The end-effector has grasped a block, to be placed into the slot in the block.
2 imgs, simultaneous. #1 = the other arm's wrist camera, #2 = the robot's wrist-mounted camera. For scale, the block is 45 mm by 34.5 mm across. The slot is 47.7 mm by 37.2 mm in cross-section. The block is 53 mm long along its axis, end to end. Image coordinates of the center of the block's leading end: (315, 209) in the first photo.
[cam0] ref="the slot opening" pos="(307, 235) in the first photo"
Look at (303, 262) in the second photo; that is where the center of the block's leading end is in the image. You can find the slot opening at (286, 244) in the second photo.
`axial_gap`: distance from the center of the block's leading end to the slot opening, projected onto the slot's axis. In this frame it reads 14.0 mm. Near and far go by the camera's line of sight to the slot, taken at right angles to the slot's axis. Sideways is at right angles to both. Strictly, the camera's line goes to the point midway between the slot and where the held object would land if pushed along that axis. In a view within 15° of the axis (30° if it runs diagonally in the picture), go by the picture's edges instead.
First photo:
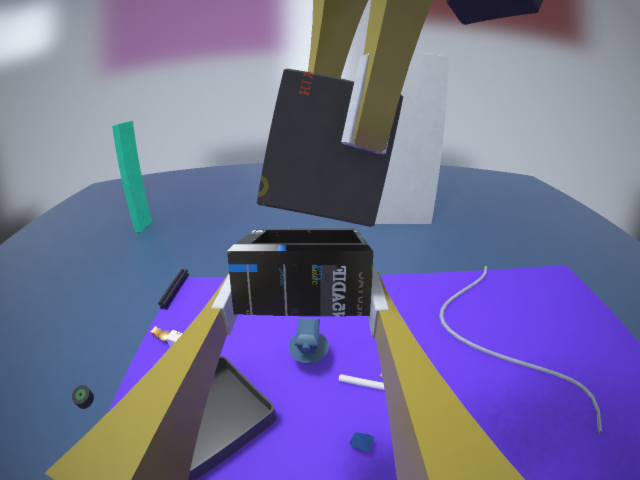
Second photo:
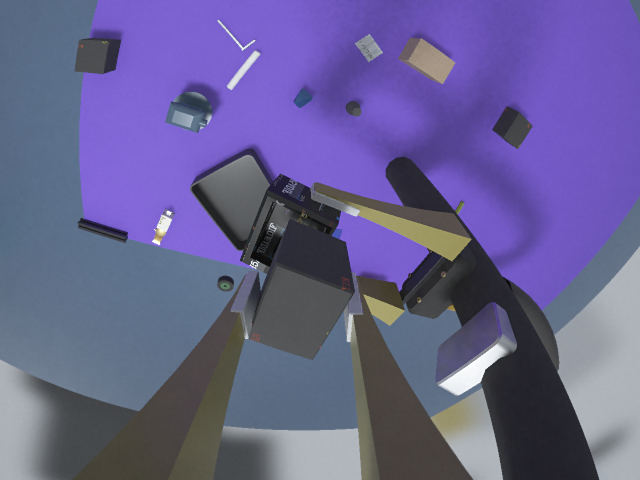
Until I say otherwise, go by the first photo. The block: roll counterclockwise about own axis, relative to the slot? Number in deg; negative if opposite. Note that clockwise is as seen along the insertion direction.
3

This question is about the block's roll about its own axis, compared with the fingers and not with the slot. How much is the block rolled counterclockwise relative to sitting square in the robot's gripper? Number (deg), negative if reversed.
-23

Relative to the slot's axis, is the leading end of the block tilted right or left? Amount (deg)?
12 deg left

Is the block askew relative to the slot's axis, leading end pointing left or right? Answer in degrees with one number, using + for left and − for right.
12

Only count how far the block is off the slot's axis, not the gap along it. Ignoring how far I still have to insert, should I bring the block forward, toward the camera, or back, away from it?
I should bring it back.

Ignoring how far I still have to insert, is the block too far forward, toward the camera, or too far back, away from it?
It's too far forward.

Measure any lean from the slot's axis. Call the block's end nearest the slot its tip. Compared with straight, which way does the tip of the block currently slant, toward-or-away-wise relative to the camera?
Away from the camera

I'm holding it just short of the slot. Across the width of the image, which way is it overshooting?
To the right.
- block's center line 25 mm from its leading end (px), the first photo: (327, 151)
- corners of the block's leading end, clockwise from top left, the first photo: (259, 205), (271, 195), (357, 212), (370, 227)
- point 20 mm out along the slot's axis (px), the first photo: (307, 194)
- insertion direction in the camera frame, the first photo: [0.00, 0.97, 0.23]
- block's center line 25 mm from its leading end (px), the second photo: (300, 284)
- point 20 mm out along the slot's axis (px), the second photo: (277, 263)
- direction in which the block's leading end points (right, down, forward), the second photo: [0.00, -0.43, 0.90]
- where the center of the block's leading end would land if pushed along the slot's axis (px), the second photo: (307, 249)
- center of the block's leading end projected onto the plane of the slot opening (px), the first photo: (315, 241)
